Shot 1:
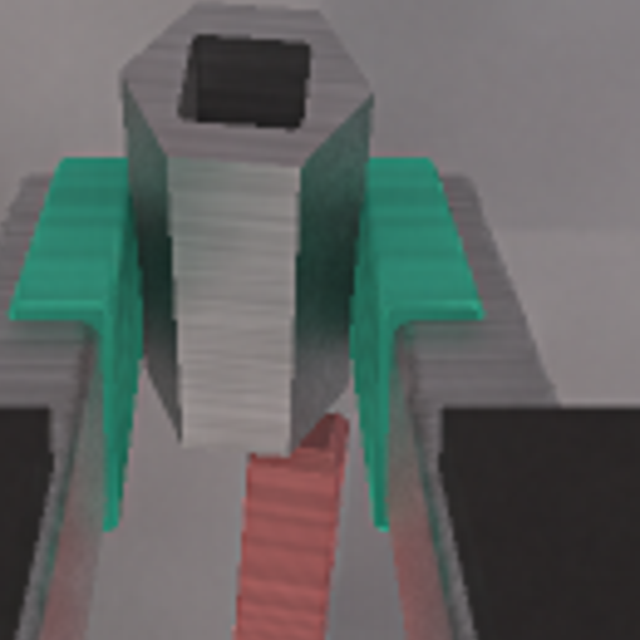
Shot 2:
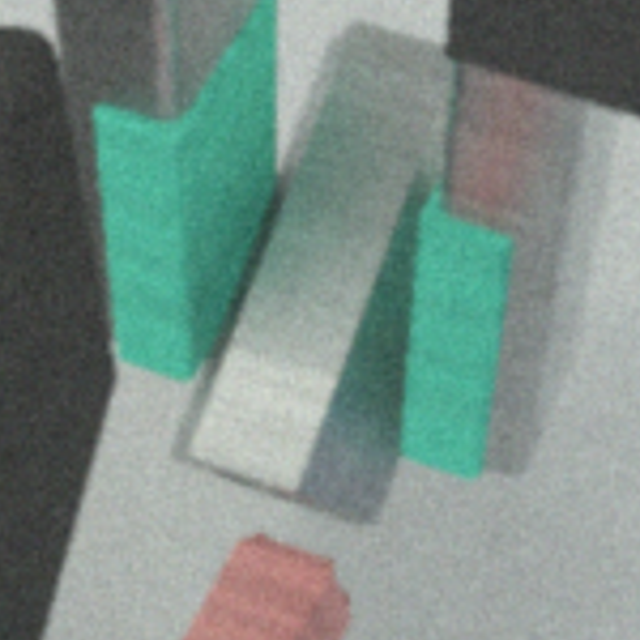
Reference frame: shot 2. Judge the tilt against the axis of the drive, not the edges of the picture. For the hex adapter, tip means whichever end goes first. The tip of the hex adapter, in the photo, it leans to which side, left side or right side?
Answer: right
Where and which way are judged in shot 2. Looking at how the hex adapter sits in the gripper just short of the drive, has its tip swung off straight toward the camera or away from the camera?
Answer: Its tip has swung 19° away from the camera.
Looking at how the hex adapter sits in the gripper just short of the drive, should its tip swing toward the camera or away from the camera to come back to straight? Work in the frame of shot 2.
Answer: Its tip should swing 19° toward the camera.
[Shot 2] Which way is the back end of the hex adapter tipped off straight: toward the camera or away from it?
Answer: The back end is tipped toward the camera.
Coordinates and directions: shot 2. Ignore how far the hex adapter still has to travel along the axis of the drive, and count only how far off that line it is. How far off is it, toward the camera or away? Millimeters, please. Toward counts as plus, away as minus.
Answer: -2.2 mm
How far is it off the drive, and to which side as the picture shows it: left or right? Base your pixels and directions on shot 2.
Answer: 5.6 mm to the left
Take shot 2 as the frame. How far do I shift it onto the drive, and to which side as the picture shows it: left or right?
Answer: 5.6 mm to the right
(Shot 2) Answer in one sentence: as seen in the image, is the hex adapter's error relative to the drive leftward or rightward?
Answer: Its error is leftward.
